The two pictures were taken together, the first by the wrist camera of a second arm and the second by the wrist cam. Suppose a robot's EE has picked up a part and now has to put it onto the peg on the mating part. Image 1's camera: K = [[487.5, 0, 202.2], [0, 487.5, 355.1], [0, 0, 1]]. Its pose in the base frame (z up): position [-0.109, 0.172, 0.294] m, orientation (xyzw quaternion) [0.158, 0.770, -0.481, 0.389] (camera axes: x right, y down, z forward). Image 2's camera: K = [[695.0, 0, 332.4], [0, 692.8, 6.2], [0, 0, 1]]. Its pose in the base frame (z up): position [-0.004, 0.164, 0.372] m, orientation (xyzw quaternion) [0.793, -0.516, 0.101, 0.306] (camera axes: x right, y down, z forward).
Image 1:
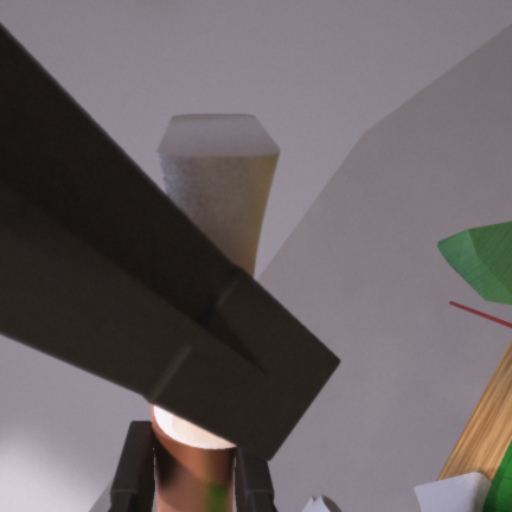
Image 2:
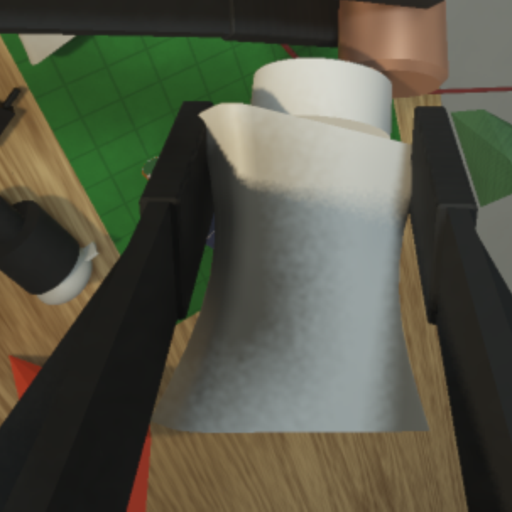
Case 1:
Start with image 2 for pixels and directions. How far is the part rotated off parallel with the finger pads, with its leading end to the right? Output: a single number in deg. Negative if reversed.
+3
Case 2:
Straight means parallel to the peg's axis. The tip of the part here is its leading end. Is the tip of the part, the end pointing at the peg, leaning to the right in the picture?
Yes
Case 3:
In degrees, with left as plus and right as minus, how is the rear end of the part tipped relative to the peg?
+2°
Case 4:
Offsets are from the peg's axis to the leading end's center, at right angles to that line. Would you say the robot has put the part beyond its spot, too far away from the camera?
No
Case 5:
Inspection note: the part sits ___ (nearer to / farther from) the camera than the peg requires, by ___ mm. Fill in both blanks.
Nearer to, 5 mm
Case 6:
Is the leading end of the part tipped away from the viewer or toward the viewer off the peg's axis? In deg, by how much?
Away, 2°
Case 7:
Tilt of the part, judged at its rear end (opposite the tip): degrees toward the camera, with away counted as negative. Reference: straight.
2°
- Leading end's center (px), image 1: [214, 408]
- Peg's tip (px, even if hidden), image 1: [194, 380]
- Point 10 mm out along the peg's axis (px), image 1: [193, 350]
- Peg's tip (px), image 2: [392, 85]
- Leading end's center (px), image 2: [322, 82]
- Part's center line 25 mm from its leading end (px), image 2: [314, 194]
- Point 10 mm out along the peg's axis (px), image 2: [393, 127]
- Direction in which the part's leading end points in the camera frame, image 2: [0.06, -0.90, 0.43]
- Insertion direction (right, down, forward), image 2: [0.03, -0.92, 0.40]
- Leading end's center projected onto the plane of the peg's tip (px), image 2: [323, 78]
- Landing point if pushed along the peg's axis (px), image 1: [214, 411]
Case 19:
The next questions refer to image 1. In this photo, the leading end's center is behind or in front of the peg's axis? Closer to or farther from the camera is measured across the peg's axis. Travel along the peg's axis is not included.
In front
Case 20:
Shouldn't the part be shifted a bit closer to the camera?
No
